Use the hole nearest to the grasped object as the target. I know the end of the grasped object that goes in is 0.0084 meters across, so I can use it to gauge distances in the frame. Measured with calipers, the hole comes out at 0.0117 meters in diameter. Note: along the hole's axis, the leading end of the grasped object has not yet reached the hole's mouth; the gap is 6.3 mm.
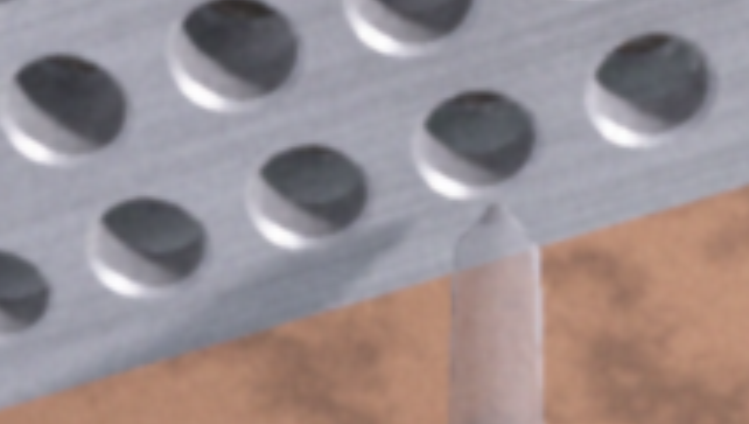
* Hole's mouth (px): [477, 145]
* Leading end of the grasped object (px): [495, 211]
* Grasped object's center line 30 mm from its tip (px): [495, 414]
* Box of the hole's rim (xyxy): [419, 95, 535, 192]
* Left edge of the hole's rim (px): [419, 149]
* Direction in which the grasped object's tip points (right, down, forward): [0.00, -0.68, 0.73]
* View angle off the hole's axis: 35°
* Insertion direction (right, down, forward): [-0.05, -0.69, 0.72]
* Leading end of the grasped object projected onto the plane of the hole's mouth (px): [493, 173]
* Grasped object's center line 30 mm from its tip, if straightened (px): [511, 417]
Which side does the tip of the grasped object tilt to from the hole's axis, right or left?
Right
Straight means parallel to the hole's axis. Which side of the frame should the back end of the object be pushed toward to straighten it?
Right
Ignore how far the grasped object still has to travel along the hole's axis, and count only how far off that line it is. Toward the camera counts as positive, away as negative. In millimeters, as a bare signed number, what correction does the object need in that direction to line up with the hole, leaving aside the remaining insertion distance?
3.7
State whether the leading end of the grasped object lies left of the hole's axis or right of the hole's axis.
Right
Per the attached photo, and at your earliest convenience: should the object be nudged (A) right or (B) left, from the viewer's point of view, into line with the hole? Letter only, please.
B
